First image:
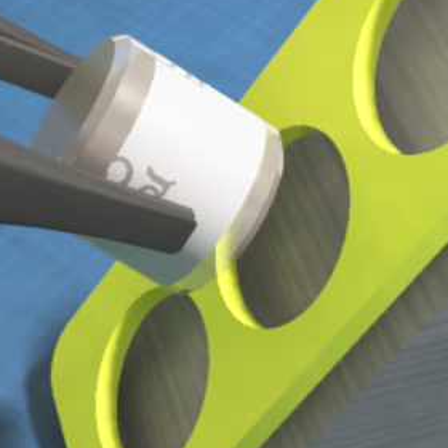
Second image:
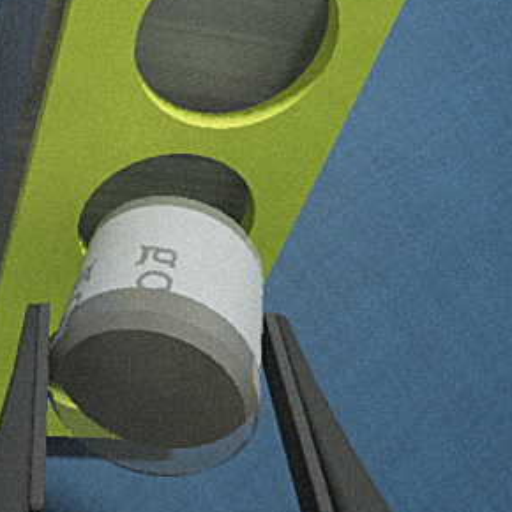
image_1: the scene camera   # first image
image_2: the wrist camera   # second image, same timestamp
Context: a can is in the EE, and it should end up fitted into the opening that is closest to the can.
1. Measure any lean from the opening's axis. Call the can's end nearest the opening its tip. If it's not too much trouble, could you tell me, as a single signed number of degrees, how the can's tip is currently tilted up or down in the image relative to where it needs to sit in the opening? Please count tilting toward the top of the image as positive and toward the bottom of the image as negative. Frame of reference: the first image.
-14°

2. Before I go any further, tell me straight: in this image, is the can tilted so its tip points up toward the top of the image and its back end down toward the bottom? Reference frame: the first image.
No

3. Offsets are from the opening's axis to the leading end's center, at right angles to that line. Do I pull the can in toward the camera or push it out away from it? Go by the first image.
Pull it in toward the camera, 0.9 mm.

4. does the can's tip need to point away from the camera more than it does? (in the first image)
yes

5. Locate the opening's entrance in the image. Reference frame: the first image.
[279, 226]

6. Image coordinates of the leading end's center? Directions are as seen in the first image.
[231, 215]

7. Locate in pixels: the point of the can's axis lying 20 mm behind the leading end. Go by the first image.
[142, 161]

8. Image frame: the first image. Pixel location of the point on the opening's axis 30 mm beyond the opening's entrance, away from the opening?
[150, 188]

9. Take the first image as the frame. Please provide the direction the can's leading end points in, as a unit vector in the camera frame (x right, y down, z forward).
[0.82, 0.50, 0.26]

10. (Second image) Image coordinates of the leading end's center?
[174, 264]

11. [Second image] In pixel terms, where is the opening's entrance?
[167, 224]

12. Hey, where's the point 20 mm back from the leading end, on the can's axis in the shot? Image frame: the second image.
[160, 332]

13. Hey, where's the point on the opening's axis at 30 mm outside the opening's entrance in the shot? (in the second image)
[198, 337]

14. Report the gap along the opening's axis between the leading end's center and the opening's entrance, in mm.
10.8

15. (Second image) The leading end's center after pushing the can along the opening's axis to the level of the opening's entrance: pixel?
[164, 227]

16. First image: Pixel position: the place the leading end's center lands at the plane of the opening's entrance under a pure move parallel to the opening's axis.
[276, 228]

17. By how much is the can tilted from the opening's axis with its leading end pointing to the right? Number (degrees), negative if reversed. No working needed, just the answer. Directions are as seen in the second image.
+16

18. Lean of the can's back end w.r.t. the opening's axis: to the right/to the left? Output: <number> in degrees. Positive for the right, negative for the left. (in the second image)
-16
